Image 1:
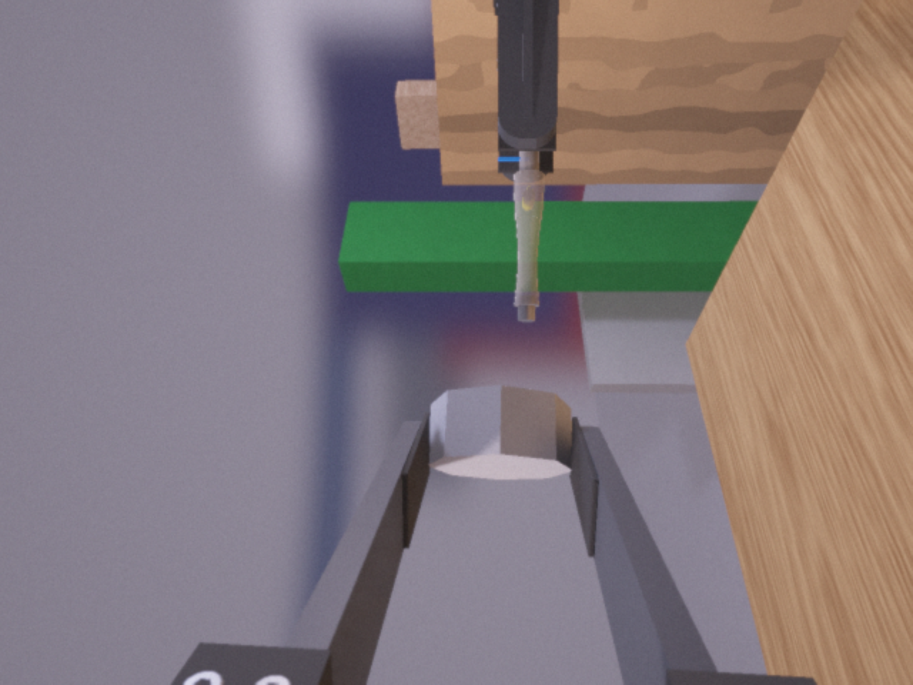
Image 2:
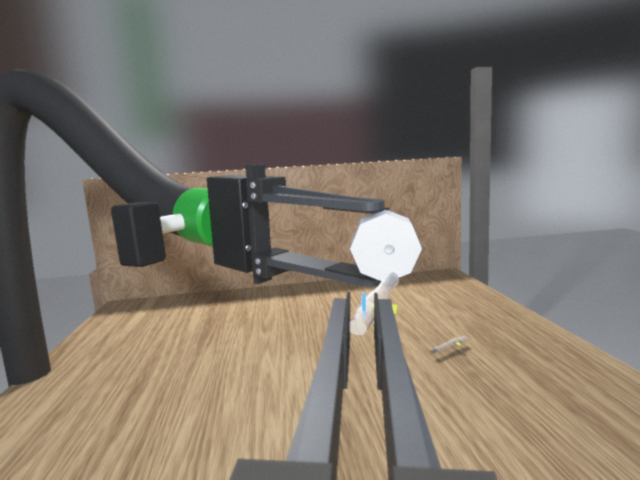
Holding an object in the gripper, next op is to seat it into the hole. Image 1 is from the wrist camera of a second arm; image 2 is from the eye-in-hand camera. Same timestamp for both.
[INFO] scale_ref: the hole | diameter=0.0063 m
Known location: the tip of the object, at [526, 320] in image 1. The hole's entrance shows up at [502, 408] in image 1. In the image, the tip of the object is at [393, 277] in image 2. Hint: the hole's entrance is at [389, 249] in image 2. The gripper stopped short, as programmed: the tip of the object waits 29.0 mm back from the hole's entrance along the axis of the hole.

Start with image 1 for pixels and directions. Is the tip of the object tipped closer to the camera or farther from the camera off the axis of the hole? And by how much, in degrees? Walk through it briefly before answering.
Tip at [526, 320]
50 mm back along its center line: [529, 169]
If it were straight, that would be at [526, 190]
The difference has a component of 26.7 px closer to the camera
At about 1.86 px/mm, that's 26.7 / 1.86 = 14.4 mm
Its rear end leans asin(14.4 / 50) = 17° that way, so its tip points farther from the camera
=> farther, 17°
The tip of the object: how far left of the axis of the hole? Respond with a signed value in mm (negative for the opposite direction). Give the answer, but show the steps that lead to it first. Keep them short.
Tip at [526, 320], hole at [502, 408]
Gap along the axis ≈ 29.0 mm
Pushed straight in, it lands at [526, 408]
Its miss has a component of 23.6 px right
Scale that way ≈ 3.35 px/mm
Offset = 23.6 / 3.35 = 7.0 mm
=> -7.0
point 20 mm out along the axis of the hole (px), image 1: [503, 346]
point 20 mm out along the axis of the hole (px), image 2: [391, 259]
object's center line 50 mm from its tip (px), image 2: [366, 314]
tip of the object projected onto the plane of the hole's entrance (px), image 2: [389, 261]
